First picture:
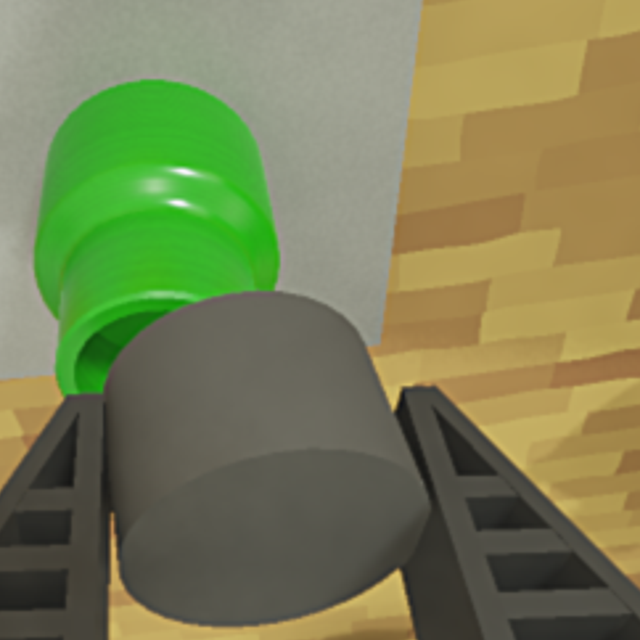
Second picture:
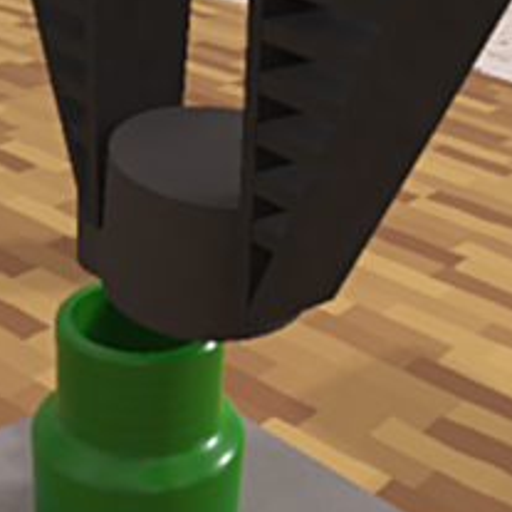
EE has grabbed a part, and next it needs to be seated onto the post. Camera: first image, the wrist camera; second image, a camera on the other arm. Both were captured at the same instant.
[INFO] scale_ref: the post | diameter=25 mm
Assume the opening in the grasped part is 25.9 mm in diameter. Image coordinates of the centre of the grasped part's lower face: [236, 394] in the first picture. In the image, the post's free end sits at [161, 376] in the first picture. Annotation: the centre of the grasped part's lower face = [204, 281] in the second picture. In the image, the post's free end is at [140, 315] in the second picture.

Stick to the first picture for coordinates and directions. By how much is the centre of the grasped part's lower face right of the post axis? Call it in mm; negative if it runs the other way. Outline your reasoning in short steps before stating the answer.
Leading end at [236, 394], post at [161, 376]
Gap along the axis ≈ 7.9 mm
Pushed straight on, it lands at [230, 345]
Its miss has a component of 71.8 px right
Scale that way ≈ 8.58 px/mm
Offset = 71.8 / 8.58 = 8.4 mm
Answer: 8.4
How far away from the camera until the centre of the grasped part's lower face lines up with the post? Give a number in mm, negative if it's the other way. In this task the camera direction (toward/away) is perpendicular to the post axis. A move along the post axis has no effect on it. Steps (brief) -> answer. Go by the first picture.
The first picture: leading end at [236, 394], post at [161, 376]
The second picture: leading end at [204, 281], post at [140, 315]
Let g be the gap along the axis, d the offset away from the first picture's camera, and s the offset to the right in the first picture
s ≈ 8.4 mm
In the first picture it looks 2.2 mm out along the axis: 0.71 g + 0.71 d - 0.04 s = 2.2
In the second picture it looks 5.1 mm out along the axis: 0.86 g - 0.33 d - 0.38 s = 5.1
Solving: g = 8.0 mm, d = -4.4 mm
Answer: 4.4
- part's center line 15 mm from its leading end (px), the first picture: [264, 507]
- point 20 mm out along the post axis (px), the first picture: [165, 515]
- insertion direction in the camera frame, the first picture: [-0.06, -0.74, 0.67]
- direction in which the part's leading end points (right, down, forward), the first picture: [-0.15, -0.74, 0.65]
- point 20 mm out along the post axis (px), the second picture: [144, 188]
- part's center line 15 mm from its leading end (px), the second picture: [216, 186]
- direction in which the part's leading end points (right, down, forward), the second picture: [-0.11, 0.83, 0.54]
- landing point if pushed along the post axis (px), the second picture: [201, 329]
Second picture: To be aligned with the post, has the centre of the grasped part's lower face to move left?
yes
